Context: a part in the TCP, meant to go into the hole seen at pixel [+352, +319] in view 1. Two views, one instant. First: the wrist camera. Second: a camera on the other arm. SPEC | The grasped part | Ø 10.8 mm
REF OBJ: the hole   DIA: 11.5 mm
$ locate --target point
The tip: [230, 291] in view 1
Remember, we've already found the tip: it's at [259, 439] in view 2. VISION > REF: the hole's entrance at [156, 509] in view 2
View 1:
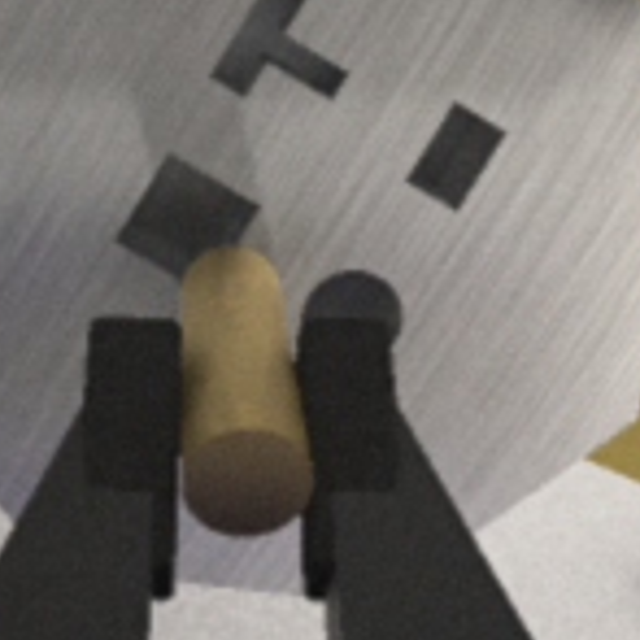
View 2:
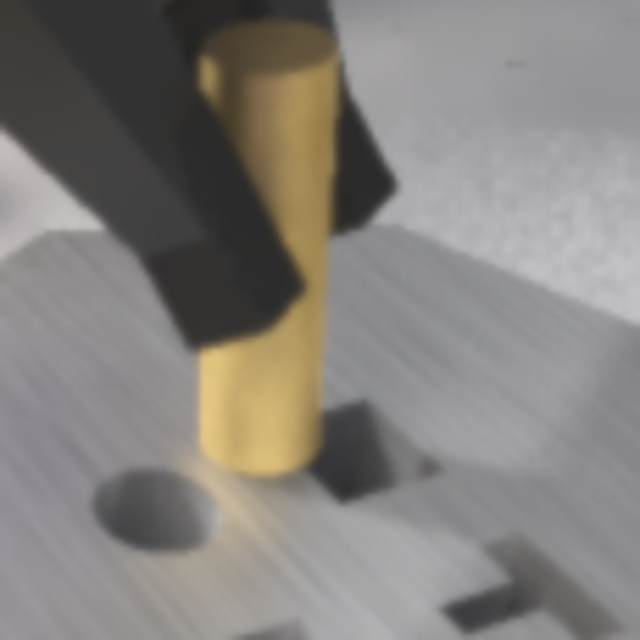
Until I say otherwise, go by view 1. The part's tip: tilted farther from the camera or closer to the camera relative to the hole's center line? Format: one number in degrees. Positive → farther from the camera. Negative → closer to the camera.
-7
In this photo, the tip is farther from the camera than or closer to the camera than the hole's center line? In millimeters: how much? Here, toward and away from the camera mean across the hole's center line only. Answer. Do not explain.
6.9 mm closer
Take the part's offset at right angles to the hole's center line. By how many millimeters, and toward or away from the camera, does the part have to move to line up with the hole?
6.9 mm away from the camera.
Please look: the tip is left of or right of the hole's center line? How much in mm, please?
12.3 mm left
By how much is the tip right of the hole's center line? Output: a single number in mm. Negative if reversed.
-12.3
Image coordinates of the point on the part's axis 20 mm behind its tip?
[237, 375]
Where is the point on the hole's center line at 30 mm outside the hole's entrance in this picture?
[391, 419]
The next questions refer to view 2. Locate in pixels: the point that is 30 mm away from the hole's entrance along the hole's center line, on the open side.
[198, 228]
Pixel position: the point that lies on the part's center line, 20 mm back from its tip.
[264, 254]
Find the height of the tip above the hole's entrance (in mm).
0.8
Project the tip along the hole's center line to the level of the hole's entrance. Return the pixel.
[258, 446]
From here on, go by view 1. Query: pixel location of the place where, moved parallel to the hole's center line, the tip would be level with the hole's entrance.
[230, 289]
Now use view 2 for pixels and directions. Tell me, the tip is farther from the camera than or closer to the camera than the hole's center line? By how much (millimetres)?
11.6 mm farther
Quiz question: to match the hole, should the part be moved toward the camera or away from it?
Toward it
